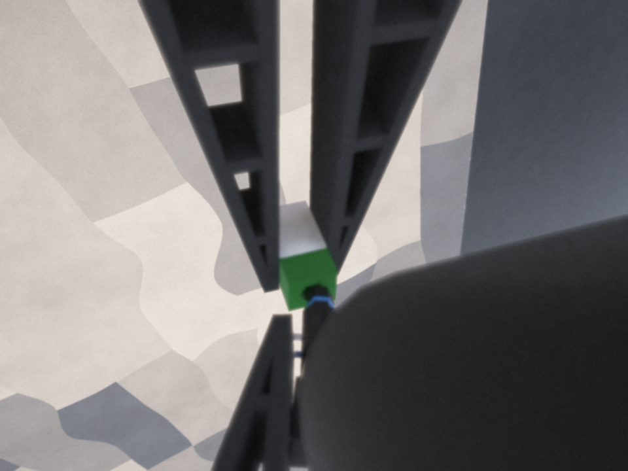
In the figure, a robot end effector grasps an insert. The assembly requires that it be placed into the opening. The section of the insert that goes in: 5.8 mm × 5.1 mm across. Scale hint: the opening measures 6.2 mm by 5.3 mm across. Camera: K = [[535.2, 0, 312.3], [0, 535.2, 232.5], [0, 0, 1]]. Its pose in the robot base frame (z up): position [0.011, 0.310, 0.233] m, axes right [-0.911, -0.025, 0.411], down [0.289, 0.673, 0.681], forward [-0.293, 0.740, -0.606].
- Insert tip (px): [320, 292]
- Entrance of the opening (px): [312, 292]
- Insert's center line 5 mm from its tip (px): [320, 308]
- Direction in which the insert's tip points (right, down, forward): [0.01, -0.58, 0.82]

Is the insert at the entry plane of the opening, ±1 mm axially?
Yes
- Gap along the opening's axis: 0.0009 m
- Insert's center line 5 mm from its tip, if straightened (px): [327, 310]
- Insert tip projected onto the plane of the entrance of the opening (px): [319, 289]

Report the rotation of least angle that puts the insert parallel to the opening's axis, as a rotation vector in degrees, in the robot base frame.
[-12, -18, 1]

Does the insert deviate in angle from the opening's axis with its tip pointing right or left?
Right

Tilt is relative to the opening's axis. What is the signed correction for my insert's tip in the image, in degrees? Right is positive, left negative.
-14°

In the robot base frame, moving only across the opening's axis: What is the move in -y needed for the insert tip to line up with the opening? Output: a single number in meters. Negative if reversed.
-0.0003

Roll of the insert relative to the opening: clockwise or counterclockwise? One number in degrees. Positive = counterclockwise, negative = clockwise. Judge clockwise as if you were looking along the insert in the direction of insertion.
-6

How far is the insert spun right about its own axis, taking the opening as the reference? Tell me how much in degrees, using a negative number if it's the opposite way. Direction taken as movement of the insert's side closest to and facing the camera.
6

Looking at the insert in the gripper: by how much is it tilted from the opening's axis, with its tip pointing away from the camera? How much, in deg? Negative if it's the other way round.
17

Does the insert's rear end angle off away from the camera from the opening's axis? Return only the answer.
No
